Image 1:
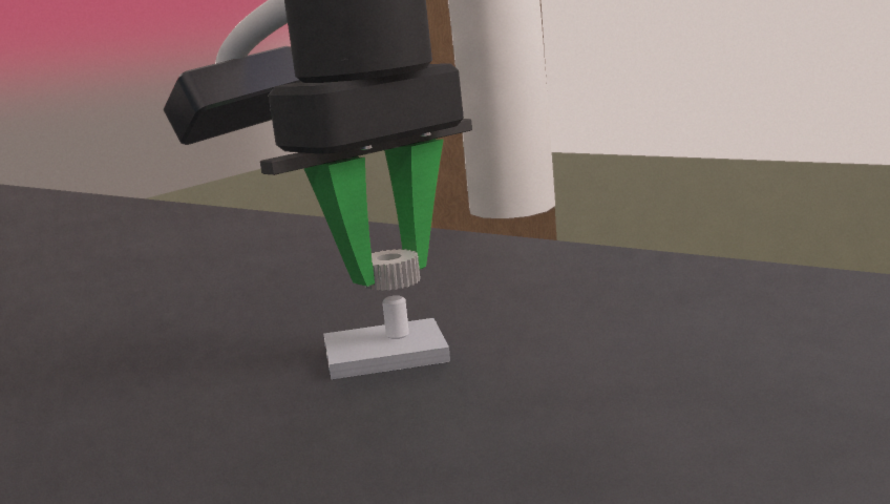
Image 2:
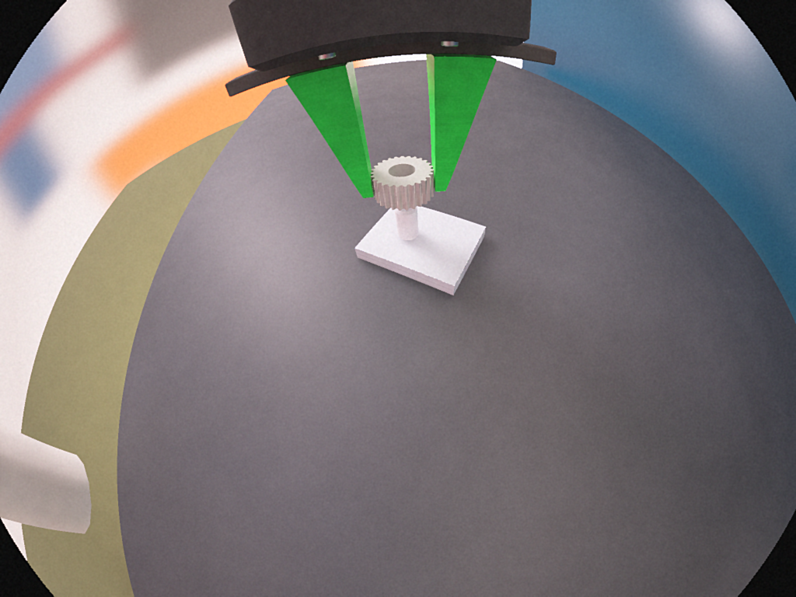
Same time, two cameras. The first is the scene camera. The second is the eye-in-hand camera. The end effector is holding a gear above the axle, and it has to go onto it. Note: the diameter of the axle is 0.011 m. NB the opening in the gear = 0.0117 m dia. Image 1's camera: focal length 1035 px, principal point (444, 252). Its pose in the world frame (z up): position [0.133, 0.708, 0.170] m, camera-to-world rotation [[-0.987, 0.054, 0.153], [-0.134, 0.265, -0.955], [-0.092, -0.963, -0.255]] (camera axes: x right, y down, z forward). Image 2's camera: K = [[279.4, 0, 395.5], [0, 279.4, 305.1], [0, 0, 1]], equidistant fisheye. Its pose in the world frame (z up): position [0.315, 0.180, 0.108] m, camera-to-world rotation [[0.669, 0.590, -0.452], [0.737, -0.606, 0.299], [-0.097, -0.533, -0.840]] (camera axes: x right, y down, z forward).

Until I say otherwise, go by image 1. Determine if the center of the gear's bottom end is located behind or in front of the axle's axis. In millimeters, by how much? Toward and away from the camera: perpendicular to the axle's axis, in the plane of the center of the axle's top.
Behind, 0.3 mm
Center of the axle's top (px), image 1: (393, 298)
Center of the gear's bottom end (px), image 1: (391, 281)
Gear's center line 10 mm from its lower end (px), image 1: (389, 261)
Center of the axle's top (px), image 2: (405, 206)
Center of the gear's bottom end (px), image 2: (404, 192)
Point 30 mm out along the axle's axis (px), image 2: (399, 149)
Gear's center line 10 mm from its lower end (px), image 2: (402, 174)
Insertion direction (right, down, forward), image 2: [0.10, 0.53, 0.84]
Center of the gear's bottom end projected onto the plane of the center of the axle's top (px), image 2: (405, 206)
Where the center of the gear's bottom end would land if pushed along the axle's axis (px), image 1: (393, 298)

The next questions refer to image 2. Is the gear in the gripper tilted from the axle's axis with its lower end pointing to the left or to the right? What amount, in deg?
0 deg
